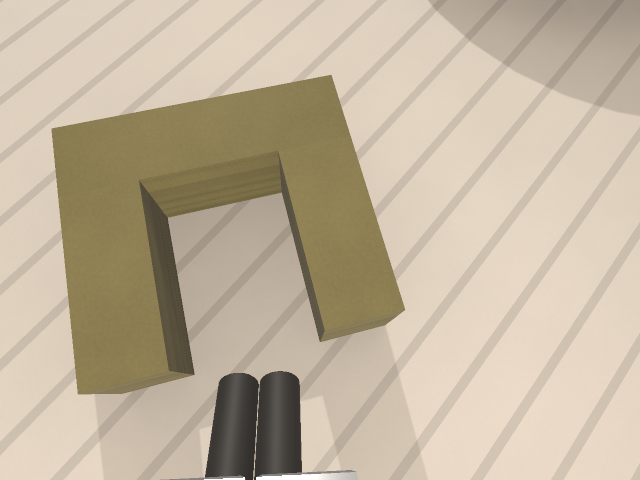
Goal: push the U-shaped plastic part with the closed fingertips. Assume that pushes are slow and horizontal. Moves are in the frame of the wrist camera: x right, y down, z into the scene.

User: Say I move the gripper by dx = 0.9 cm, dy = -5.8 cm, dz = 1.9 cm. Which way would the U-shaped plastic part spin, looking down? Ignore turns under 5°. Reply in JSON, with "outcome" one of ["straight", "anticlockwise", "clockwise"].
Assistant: {"outcome": "anticlockwise"}
